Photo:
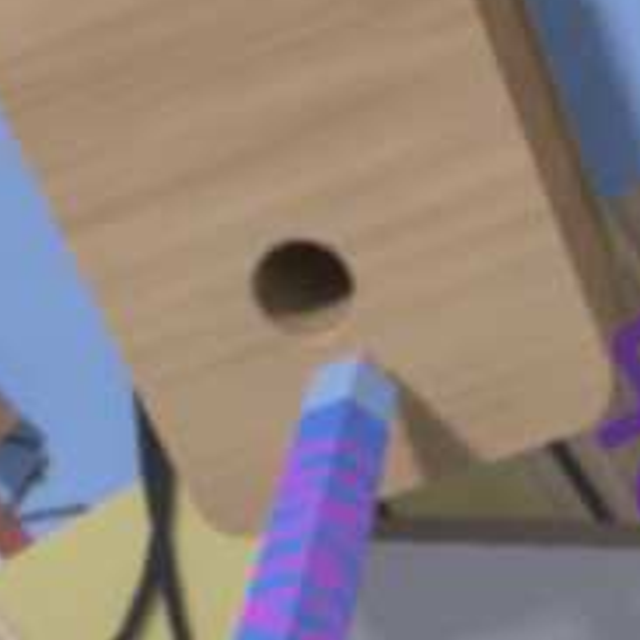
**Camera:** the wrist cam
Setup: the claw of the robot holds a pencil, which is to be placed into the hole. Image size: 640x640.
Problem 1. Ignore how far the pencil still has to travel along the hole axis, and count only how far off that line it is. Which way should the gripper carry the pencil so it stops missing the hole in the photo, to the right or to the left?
It should carry it to the left.
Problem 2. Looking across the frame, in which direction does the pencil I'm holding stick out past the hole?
To the right.
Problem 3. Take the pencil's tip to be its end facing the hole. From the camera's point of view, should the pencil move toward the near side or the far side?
Toward the near side.
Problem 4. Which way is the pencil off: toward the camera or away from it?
Away from the camera, 3.1 mm.
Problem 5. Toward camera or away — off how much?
3.1 mm away from the camera.
